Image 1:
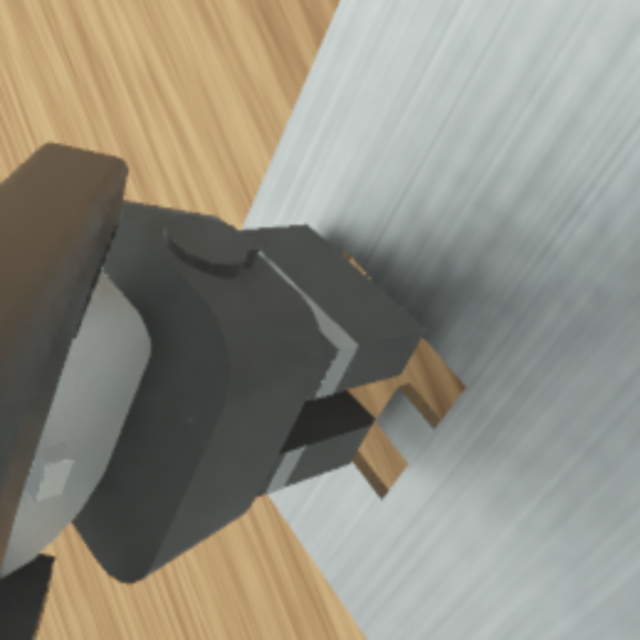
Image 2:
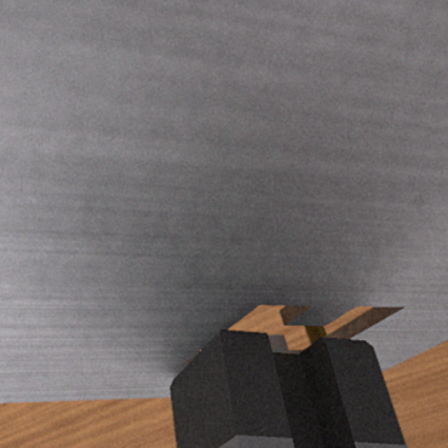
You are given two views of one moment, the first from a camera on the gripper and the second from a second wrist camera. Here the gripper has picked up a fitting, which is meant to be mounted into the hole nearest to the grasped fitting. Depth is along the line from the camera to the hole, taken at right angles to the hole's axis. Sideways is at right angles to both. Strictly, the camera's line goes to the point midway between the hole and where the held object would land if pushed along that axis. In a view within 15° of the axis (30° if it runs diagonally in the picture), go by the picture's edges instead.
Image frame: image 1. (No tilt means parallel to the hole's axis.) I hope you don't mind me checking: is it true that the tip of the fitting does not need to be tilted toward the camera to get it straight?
No
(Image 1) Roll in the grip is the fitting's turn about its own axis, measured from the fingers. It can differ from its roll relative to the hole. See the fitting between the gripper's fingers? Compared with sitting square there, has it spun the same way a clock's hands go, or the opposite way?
It has spun the same way as a clock's hands, by 11°.
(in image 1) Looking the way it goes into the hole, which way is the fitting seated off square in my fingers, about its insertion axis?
Clockwise
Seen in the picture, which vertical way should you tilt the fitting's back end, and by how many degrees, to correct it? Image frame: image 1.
Down, 3°
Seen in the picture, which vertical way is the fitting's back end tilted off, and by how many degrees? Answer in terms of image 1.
Up, 3°
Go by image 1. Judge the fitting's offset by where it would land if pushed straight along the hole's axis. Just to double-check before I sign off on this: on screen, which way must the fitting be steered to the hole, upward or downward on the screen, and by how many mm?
Downward, 7.6 mm
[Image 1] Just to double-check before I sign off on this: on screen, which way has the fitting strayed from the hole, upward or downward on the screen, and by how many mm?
Upward, 7.6 mm
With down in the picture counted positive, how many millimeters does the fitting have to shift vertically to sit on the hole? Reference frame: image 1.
7.6 mm
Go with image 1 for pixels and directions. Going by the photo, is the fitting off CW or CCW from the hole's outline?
It's off 7° CCW.
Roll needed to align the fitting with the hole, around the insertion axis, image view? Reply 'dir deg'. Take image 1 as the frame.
cw 7
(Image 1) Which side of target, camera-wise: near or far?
Far.
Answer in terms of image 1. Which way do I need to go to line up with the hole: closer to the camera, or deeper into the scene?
Closer to the camera.
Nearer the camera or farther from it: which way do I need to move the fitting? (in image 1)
Nearer the camera.
